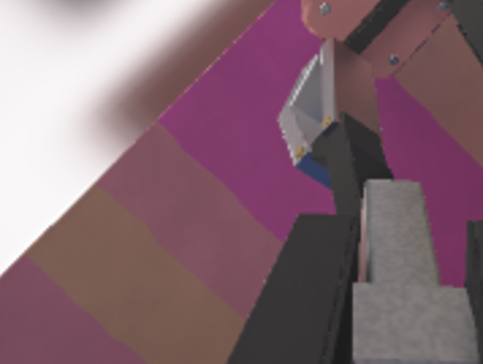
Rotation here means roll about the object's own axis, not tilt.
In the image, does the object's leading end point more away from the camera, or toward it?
away
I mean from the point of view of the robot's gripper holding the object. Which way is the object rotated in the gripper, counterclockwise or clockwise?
clockwise
